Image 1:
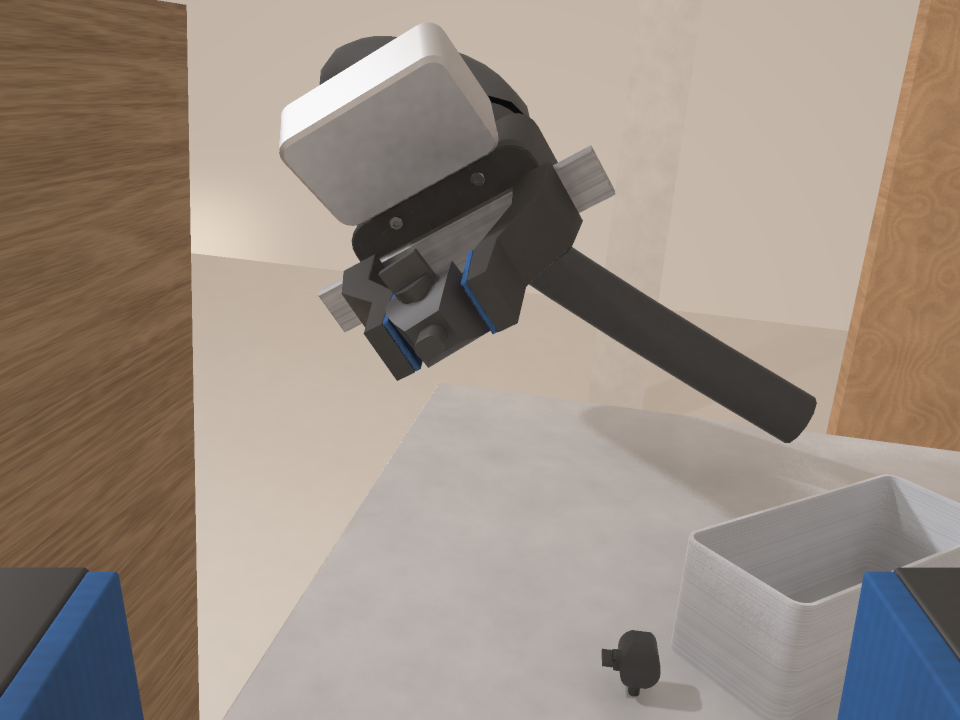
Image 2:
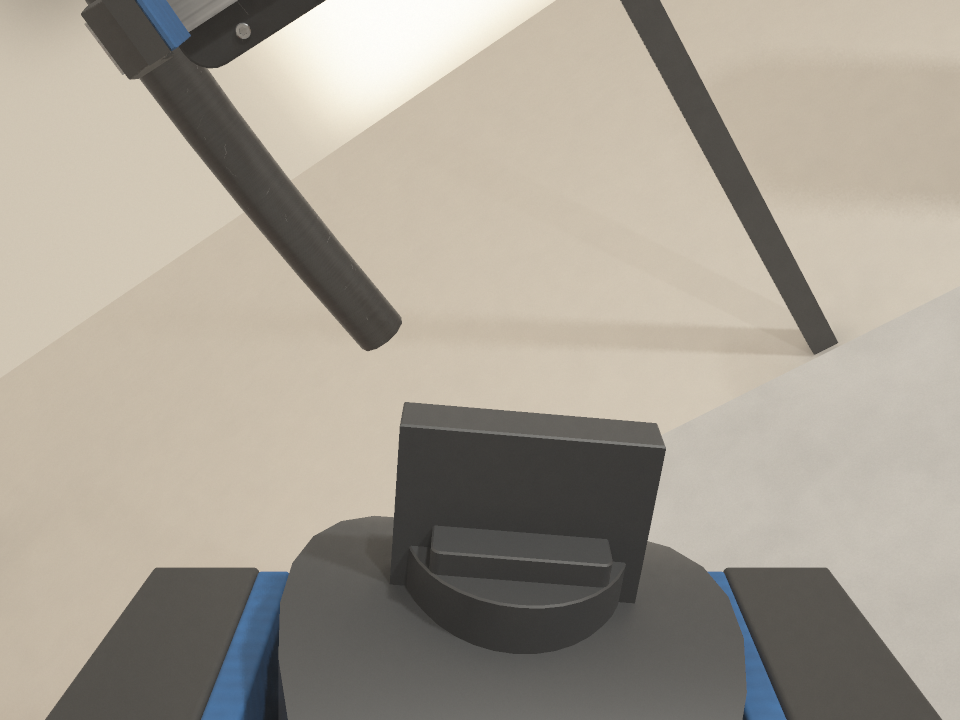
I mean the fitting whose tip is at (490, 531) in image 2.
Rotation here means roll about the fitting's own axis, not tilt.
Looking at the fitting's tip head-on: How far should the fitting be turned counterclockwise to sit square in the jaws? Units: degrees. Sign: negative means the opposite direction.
-5

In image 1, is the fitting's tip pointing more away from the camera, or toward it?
toward
